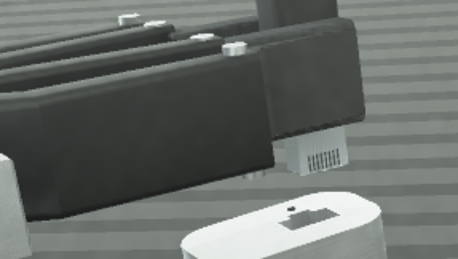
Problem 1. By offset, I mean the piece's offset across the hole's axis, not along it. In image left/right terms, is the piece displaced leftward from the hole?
No
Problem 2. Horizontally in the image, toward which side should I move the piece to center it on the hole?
The left.
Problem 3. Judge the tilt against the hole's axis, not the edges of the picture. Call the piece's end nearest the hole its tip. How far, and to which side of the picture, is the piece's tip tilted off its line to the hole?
2° to the left
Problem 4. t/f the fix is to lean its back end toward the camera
true
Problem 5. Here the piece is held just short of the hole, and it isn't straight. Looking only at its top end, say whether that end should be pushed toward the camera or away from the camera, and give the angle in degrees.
Toward the camera, 4°
